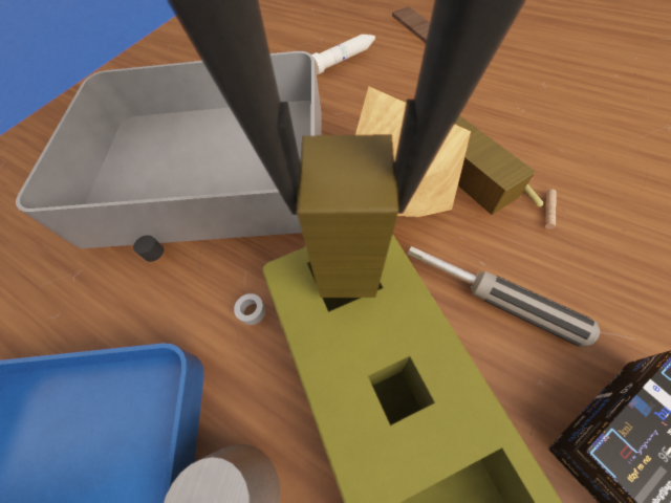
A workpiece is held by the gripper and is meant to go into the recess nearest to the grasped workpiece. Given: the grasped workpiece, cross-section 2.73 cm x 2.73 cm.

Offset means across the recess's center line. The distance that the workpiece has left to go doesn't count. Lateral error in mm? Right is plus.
2.1 mm
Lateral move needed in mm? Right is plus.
-2.1 mm
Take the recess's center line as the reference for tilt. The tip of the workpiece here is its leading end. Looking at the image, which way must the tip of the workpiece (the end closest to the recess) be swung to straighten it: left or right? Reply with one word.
right
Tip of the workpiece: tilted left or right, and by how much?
Left by 2°
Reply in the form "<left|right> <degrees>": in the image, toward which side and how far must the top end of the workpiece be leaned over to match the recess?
left 2
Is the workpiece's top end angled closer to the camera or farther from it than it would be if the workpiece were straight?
It's angled closer to the camera.
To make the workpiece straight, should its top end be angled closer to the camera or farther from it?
It should be angled farther from the camera.
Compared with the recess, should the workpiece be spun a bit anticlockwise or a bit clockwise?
anticlockwise
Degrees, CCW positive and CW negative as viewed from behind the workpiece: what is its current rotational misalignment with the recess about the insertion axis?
-24°
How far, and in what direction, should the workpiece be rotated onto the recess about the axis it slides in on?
24 degrees counterclockwise
